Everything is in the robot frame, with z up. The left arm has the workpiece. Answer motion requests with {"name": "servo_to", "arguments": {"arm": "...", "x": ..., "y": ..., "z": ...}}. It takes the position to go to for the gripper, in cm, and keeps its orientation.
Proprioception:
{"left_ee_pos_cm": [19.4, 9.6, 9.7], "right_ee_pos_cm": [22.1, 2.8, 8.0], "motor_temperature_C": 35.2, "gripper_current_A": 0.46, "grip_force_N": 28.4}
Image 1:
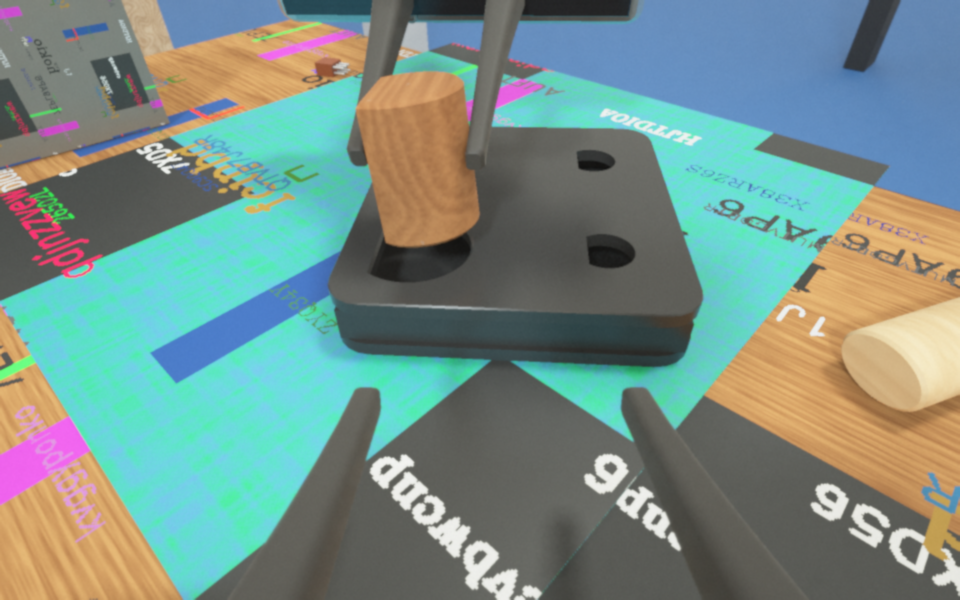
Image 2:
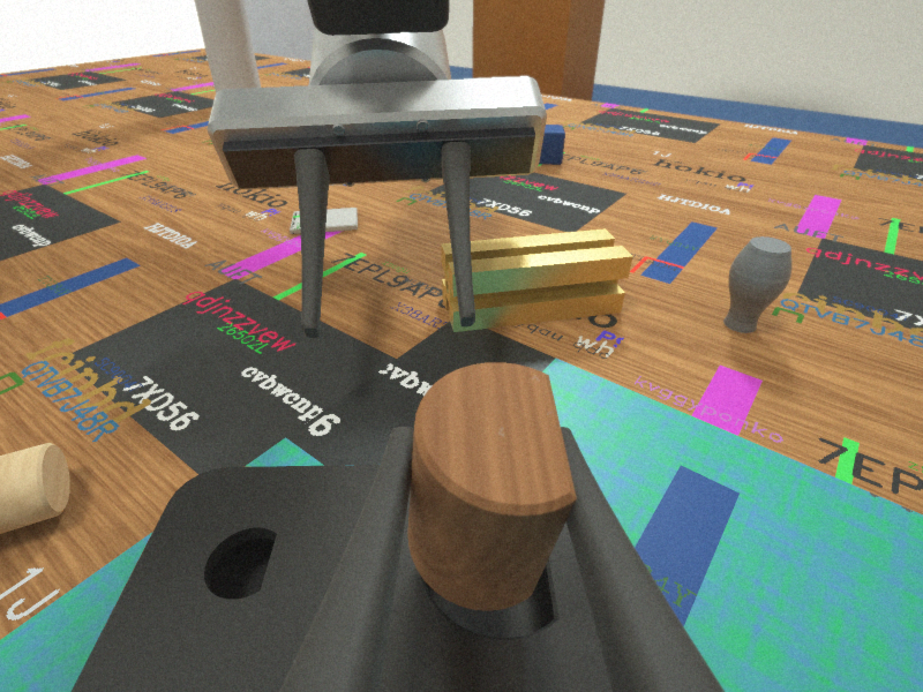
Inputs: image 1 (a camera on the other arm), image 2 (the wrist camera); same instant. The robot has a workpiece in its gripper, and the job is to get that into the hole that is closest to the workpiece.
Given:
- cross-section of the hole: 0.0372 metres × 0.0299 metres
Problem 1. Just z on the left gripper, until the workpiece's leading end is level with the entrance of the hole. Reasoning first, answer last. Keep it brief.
Now at [19.4, 9.6, 9.7]
Move by [0.0, 0.0, -0.9]
x: 19.4 + 0.0 = 19.4
y: 9.6 + 0.0 = 9.6
z: 9.7 - 0.9 = 8.8
So: {"name": "servo_to", "arguments": {"arm": "left", "x": 19.4, "y": 9.6, "z": 8.8}}
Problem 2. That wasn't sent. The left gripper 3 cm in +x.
{"name": "servo_to", "arguments": {"arm": "left", "x": 22.4, "y": 9.6, "z": 9.7}}
